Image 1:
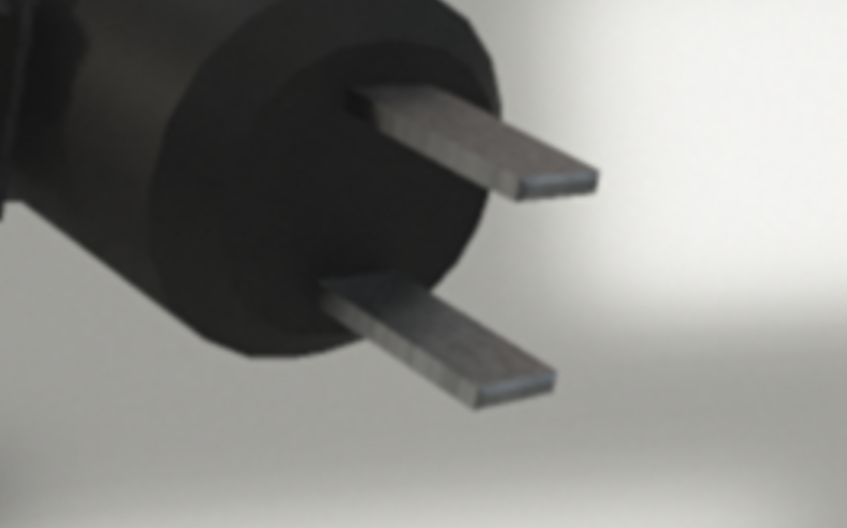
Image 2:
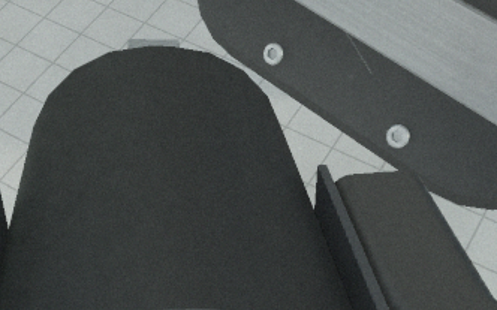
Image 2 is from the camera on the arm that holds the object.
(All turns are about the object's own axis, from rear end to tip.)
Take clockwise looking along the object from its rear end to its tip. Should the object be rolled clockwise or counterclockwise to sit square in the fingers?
Counterclockwise
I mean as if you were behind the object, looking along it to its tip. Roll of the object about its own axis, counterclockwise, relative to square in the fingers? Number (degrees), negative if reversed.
-4.7
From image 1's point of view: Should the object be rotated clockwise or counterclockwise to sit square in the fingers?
Clockwise
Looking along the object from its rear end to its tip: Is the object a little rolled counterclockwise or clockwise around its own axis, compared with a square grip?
Clockwise
